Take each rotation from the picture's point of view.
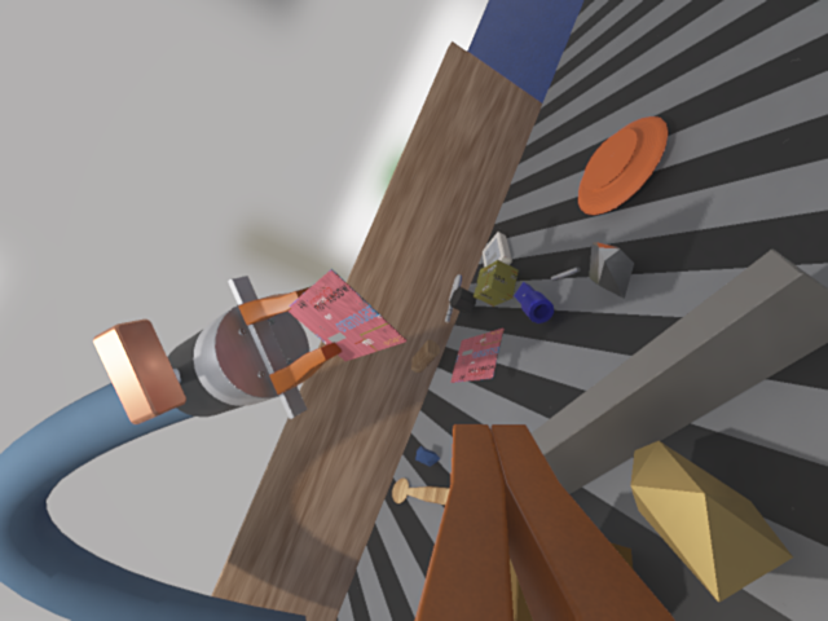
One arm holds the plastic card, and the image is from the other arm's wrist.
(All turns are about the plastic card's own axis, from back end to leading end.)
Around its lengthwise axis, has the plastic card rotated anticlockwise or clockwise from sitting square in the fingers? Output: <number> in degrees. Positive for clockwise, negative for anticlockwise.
-25
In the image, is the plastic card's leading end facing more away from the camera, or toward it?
toward
